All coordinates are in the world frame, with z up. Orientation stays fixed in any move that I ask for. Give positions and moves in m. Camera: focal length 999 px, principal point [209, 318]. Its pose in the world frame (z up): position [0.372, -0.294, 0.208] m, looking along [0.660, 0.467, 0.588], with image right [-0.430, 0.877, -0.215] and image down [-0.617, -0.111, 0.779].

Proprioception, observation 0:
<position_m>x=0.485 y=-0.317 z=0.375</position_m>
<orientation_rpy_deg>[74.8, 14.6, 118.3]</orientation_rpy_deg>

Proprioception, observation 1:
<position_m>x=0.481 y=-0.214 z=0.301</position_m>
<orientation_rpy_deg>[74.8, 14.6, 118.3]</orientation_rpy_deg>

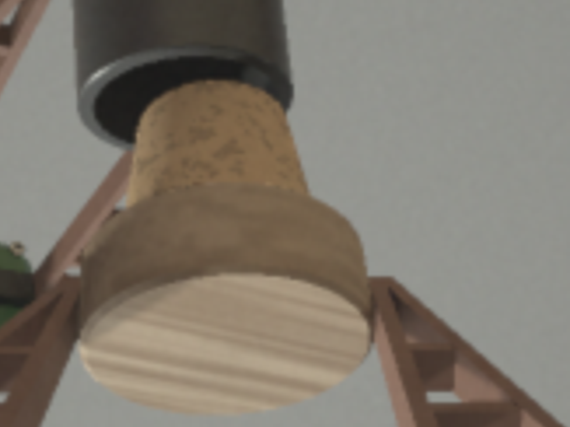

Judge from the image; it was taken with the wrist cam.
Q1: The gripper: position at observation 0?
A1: x=0.485 y=-0.317 z=0.375
